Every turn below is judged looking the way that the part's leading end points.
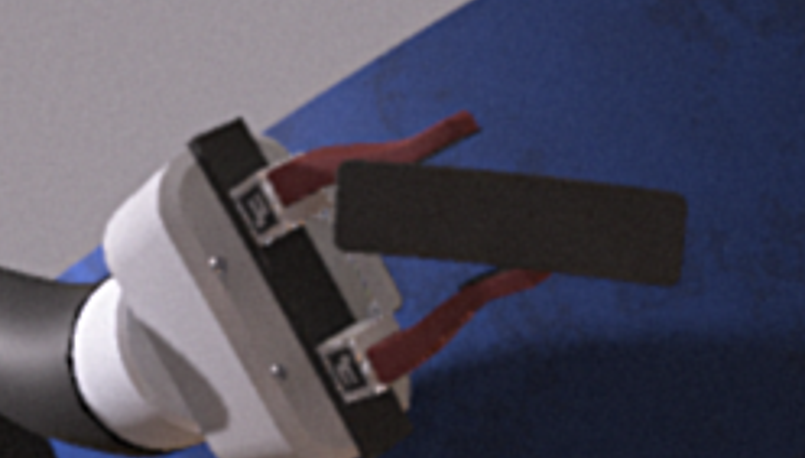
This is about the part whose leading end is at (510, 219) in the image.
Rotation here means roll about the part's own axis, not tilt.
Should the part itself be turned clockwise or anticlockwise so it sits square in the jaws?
Clockwise

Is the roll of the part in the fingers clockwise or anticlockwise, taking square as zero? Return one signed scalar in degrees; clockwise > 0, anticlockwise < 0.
-32
